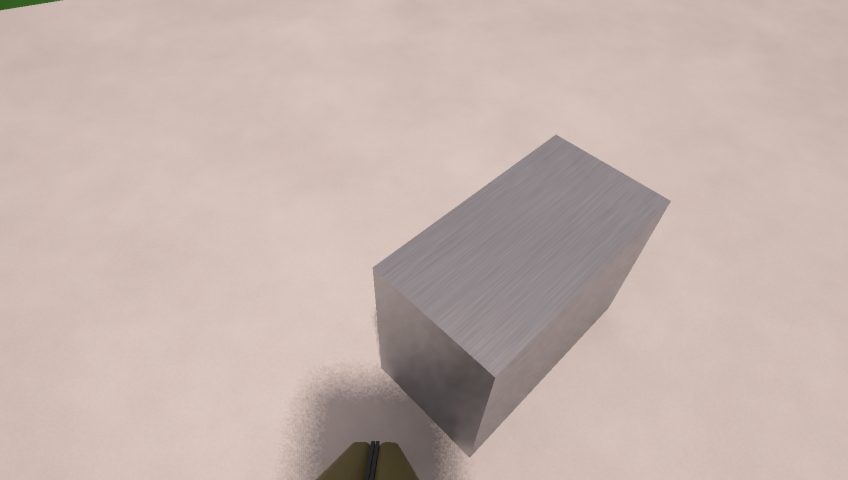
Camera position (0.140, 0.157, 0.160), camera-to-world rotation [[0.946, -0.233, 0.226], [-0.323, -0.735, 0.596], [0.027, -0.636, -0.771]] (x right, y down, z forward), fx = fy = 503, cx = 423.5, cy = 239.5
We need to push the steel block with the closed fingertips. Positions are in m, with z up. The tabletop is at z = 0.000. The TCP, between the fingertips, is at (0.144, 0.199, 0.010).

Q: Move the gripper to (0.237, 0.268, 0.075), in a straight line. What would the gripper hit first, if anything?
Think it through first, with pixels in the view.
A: Path of the gripper's tip: (375, 464) to (598, 76)
Height above the table: 0.010 m to 0.075 m
After 0.019 m, a finger hits the steel block at (432, 384).
Answer: The steel block
